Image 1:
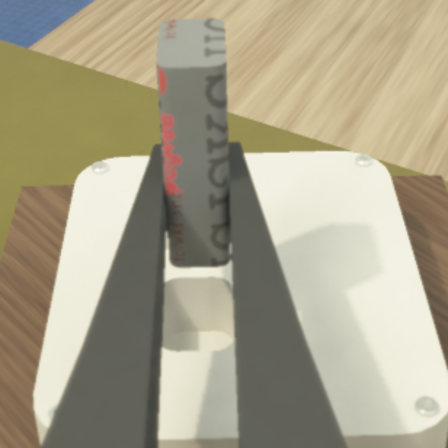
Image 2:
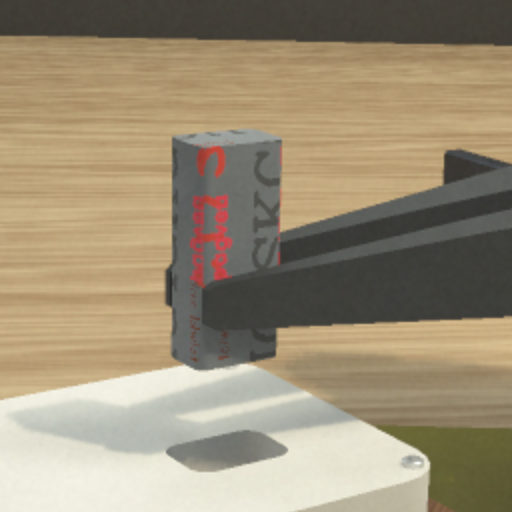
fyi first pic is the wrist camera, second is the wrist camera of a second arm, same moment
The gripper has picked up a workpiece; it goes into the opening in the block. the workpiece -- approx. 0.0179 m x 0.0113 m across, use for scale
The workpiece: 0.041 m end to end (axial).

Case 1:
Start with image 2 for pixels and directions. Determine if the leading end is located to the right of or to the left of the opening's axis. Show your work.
Leading end at (224, 355), opening at (227, 450)
Gap along the axis ≈ 18.6 mm
Pushed straight in, it lands at (222, 448)
Its miss has a component of 4.9 px to the left
Scale that way ≈ 5.3 px/mm
Offset = 4.9 / 5.3 = 0.9 mm
Final answer: Left
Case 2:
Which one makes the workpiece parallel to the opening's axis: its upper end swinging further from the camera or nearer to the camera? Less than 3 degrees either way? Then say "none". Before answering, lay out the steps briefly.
If it were straight, the workpiece would be seen about 71° from end-on
It's seen about 71° from end-on
Its upper end leans 71 - 71 = 0°
Final answer: none
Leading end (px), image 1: (200, 237)
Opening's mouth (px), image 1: (195, 312)
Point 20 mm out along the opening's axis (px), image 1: (191, 231)
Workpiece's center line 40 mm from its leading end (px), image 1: (191, 46)
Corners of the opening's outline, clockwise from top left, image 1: (160, 277), (232, 276), (235, 350), (156, 352)
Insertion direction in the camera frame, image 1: [0.04, 0.85, 0.53]
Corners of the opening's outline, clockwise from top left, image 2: (157, 448), (253, 427), (296, 452), (199, 475)
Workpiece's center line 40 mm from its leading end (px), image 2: (227, 142)
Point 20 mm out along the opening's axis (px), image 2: (229, 350)
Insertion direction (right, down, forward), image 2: [-0.04, 0.94, 0.34]
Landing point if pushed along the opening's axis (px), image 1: (203, 311)
